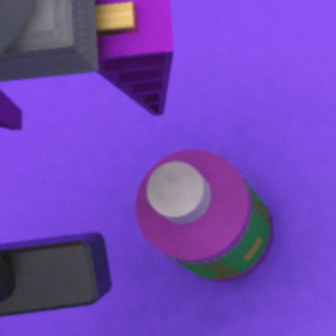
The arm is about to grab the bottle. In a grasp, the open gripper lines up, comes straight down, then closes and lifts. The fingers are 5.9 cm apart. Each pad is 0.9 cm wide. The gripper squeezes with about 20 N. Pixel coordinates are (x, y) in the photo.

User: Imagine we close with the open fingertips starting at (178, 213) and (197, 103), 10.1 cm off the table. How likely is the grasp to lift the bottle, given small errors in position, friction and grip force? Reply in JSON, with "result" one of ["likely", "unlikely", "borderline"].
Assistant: {"result": "unlikely"}
